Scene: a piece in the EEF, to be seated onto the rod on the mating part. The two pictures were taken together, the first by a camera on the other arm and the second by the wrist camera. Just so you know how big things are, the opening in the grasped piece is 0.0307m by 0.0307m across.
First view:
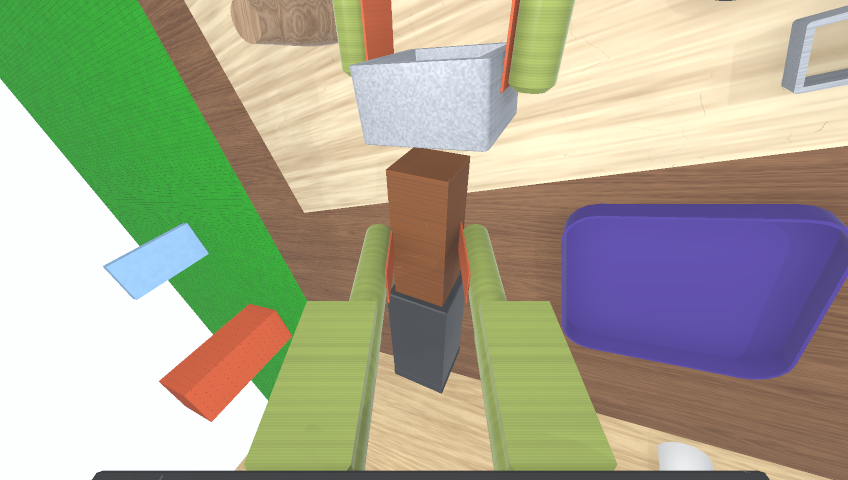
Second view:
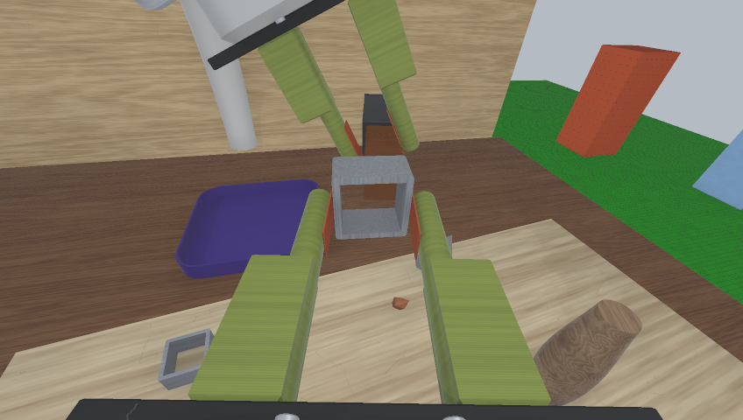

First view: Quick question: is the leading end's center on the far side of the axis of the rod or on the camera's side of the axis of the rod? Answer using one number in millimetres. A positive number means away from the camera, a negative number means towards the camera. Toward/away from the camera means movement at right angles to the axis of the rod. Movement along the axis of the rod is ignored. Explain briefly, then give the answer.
The first view: leading end at (444, 127), rod at (429, 162)
The second view: leading end at (369, 186), rod at (383, 184)
Let g be the gap along the axis, d the offset away from the first view's camera, and s the offset to the right in the first view
s ≈ 5.0 mm
In the first view it looks 10.6 mm out along the axis: 0.92 g + 0.4 d - 0.01 s = 10.6
In the second view it looks 0.9 mm out along the axis: 0.55 g + 0.8 d + 0.24 s = 0.9
Solving: g = 16.7 mm, d = -11.9 mm
Final answer: -11.9

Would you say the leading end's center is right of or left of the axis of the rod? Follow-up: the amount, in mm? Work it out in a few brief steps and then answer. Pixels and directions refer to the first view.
Leading end at (444, 127), rod at (429, 162)
Gap along the axis ≈ 16.8 mm
Pushed straight on, it lands at (443, 176)
Its miss has a component of 13.7 px right
Scale that way ≈ 2.76 px/mm
Offset = 13.7 / 2.76 = 5.0 mm
Final answer: right, 5.0 mm

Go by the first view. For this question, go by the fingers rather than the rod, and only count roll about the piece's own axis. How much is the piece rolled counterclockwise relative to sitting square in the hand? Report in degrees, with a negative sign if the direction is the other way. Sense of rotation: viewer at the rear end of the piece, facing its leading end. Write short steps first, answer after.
Across its leading end, its midline runs from (393, 126) to (504, 129)
Square in the fingers, that would run from (393, 126) to (504, 129)
So it's rolled about 0°
Final answer: 0

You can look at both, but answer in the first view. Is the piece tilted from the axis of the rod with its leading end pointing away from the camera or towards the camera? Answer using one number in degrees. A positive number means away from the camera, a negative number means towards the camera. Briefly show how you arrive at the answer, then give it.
If it were straight, the piece would be seen about 72° from end-on
It's seen about 74° from end-on
Its rear end leans 74 - 72 = 2° away from the camera, so its leading end points towards the camera
Final answer: -2

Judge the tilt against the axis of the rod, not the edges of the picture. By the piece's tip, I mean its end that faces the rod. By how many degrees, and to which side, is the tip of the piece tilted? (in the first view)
5° to the right

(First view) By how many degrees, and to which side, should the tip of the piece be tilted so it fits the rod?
5° to the left

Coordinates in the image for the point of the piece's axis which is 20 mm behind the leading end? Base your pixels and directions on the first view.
(441, 55)

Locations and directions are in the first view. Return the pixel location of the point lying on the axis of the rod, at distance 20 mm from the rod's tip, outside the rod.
(430, 106)

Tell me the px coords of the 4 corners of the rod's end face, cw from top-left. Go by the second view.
(364, 166), (405, 167), (401, 200), (363, 199)

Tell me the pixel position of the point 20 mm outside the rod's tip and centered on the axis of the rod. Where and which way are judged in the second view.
(384, 203)

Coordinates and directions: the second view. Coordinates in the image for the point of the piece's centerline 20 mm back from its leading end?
(372, 209)

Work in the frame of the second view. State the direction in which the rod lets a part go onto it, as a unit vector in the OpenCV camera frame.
[0.01, -0.62, 0.78]

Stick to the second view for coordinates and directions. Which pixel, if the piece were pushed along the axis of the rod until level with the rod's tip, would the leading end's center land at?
(369, 171)
